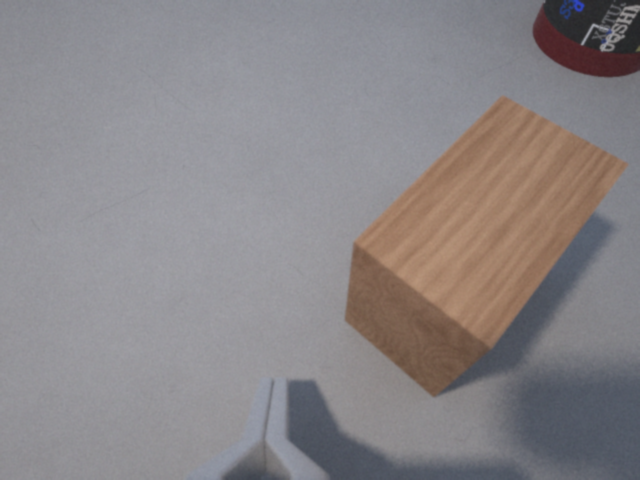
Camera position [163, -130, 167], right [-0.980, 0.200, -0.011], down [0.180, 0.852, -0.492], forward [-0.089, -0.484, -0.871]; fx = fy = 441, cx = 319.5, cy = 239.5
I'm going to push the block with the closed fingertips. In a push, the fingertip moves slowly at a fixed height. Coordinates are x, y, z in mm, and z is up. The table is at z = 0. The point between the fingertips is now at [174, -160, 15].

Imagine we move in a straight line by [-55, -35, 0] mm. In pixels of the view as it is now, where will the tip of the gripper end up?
[404, 269]

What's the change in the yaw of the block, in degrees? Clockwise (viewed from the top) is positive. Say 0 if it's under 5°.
17

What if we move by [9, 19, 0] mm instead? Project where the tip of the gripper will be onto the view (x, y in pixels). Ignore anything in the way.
[254, 464]
